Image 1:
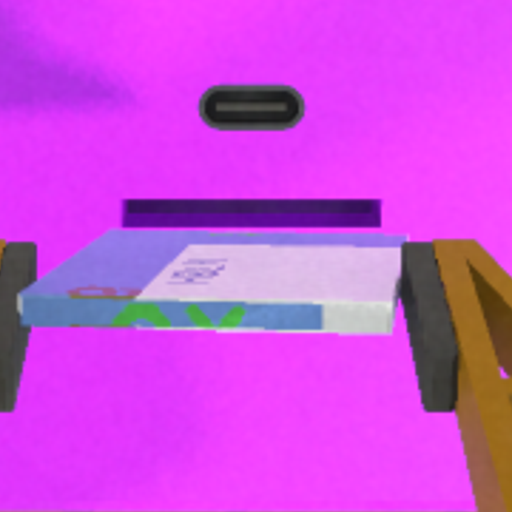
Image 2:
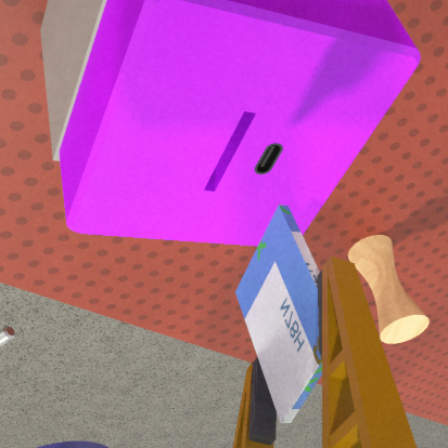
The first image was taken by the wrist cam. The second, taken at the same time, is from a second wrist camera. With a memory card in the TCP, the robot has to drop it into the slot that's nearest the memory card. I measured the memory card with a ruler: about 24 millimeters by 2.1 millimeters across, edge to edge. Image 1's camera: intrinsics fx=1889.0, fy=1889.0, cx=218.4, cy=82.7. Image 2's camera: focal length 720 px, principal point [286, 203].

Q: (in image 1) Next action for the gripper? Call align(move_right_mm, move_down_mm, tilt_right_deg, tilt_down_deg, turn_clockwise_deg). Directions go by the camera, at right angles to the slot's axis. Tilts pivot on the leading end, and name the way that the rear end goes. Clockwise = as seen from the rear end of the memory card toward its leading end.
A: align(0.0, 0.3, 8, -1, 0)
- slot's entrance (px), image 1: [251, 213]
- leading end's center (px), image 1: [257, 244]
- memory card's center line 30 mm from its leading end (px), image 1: [206, 309]
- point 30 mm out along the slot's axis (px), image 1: [258, 252]
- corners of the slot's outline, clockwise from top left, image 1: [121, 198], [381, 198], [381, 227], [121, 227]
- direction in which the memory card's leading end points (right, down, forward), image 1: [0.13, -0.05, 0.99]
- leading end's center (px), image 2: [260, 249]
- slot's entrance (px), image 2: [228, 153]
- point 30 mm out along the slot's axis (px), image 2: [262, 260]
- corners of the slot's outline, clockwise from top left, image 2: [244, 111], [256, 113], [214, 191], [203, 190]
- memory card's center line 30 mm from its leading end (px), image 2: [309, 371]
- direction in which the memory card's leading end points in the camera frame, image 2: [-0.30, -0.65, 0.70]
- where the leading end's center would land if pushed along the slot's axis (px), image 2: [230, 153]
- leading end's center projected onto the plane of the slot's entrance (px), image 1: [251, 209]
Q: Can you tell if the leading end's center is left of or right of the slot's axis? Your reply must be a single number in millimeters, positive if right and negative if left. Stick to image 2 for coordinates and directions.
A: 0.3
